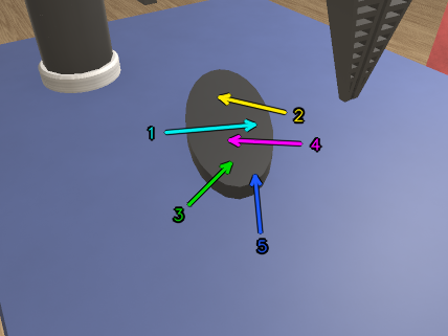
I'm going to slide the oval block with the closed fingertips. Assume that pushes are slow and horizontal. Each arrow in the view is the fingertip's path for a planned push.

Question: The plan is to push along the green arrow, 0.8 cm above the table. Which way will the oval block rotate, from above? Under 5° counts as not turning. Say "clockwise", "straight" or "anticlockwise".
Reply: anticlockwise
